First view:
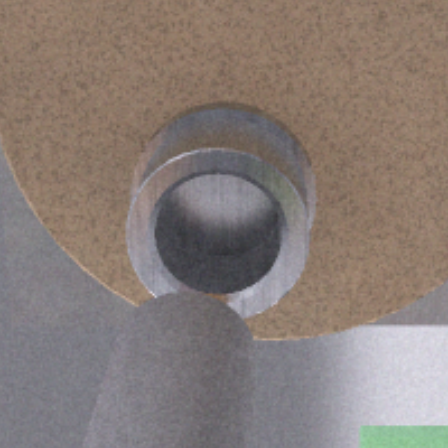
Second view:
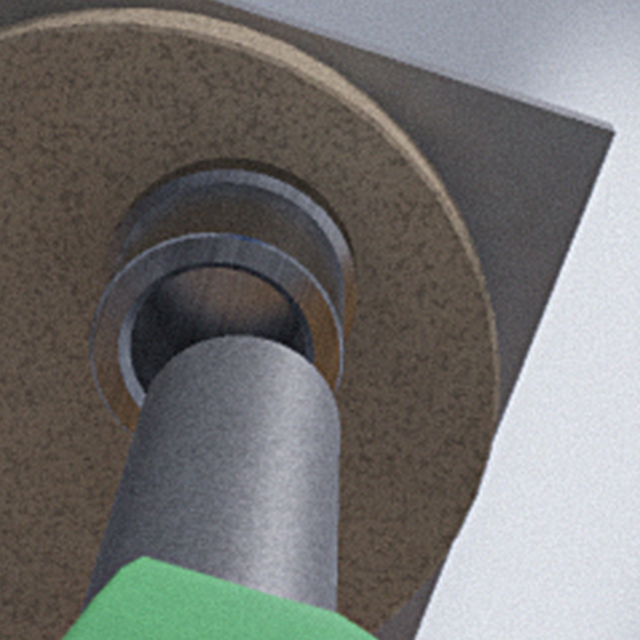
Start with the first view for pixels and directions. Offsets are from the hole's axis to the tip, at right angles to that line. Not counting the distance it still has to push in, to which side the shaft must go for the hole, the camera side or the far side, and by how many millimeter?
To the camera side, 8.4 mm.

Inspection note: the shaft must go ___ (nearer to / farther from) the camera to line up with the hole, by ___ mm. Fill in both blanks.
Nearer to, 8.4 mm

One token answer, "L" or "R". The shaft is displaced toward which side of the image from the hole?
L
